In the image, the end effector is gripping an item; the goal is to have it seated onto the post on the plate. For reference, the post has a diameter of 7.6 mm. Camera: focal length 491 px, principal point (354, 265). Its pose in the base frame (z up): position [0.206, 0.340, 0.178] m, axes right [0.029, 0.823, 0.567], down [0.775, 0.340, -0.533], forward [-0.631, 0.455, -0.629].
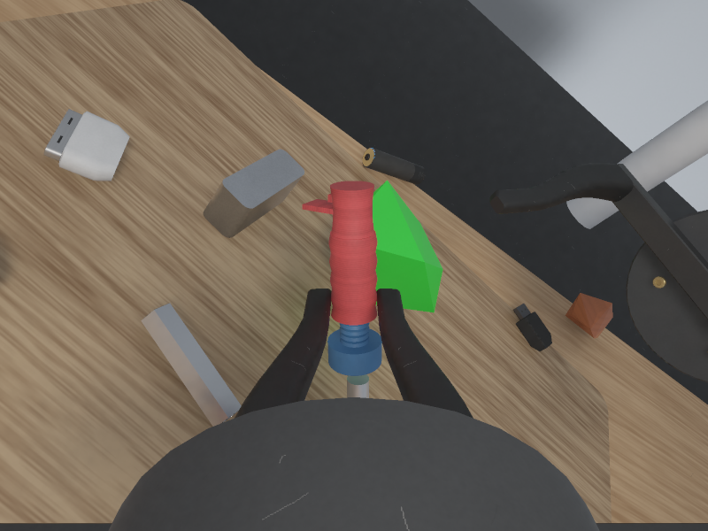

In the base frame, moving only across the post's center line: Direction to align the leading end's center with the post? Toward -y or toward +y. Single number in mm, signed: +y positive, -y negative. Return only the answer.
0.6
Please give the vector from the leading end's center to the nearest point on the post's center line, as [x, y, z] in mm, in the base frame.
[0.8, 0.6, 1.0]
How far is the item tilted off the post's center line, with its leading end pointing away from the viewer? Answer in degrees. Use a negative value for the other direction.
-0.2
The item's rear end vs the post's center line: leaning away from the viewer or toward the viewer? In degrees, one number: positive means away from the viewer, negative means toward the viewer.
0.2
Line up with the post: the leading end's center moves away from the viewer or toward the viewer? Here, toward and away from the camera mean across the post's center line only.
toward
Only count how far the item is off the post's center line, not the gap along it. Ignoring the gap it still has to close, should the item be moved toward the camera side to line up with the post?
Yes
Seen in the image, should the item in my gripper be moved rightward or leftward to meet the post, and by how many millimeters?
Rightward, 1.1 mm
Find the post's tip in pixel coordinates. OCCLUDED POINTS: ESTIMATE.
(358, 378)
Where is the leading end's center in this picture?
(355, 361)
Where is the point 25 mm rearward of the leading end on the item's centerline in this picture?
(353, 294)
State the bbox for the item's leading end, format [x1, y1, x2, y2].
[328, 347, 381, 376]
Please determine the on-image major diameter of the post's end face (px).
22
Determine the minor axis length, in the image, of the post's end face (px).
13
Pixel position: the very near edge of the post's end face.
(358, 385)
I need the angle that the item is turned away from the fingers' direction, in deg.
92.3
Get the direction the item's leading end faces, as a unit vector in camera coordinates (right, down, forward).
[0.01, 0.93, 0.37]
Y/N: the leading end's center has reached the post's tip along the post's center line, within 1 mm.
no
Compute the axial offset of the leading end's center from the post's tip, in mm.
6.3
